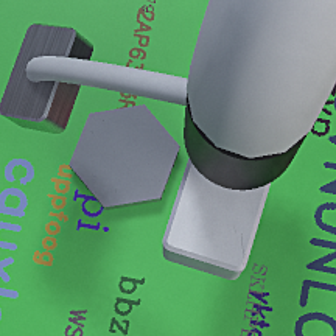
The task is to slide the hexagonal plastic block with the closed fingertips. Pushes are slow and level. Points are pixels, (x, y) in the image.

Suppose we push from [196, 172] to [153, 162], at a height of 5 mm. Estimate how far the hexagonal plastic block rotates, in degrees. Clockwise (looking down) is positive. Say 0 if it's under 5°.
0
